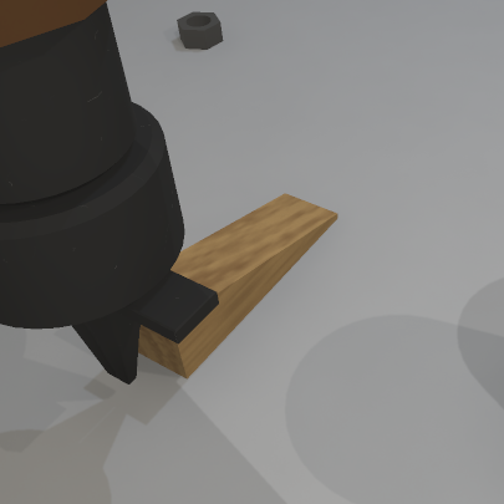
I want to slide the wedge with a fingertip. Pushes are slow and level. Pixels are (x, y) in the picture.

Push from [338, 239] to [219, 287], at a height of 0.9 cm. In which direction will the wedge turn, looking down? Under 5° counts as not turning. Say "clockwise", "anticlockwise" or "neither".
anticlockwise
